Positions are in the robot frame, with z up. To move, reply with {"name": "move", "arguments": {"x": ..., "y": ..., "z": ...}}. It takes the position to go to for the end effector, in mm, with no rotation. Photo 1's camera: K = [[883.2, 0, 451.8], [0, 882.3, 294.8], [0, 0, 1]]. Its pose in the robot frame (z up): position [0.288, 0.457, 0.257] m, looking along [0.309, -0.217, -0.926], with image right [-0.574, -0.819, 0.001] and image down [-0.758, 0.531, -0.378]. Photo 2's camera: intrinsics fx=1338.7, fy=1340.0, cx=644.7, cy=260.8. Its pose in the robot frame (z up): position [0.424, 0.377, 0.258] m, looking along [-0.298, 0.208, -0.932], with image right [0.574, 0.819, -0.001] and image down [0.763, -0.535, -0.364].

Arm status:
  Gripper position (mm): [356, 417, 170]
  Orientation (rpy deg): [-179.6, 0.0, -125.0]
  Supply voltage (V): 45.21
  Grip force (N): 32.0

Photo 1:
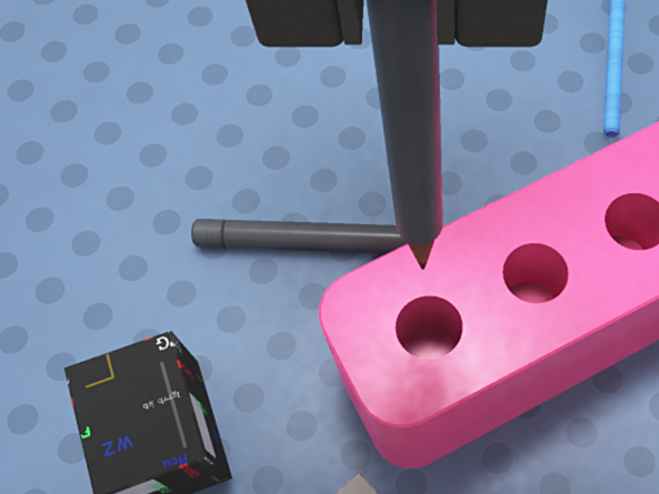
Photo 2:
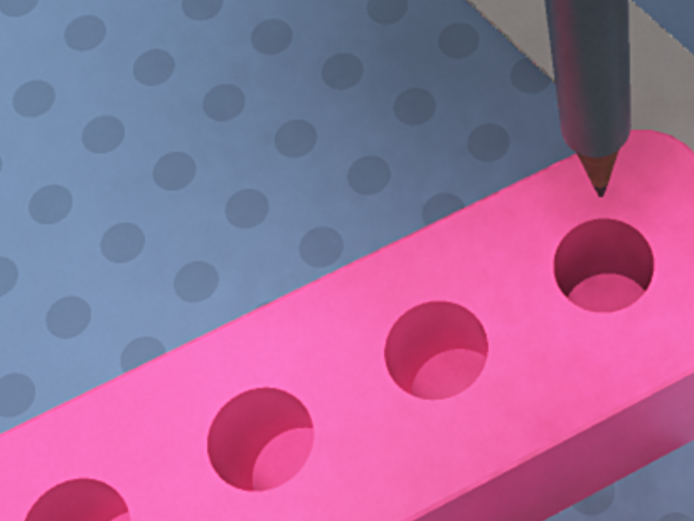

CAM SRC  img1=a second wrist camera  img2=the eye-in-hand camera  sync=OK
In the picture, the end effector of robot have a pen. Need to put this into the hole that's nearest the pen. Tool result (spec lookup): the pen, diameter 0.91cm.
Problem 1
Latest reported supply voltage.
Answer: 45.21 V
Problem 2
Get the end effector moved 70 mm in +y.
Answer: {"name": "move", "arguments": {"x": 356, "y": 487, "z": 170}}
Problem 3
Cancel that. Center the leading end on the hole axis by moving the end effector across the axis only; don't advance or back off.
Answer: {"name": "move", "arguments": {"x": 354, "y": 418, "z": 170}}
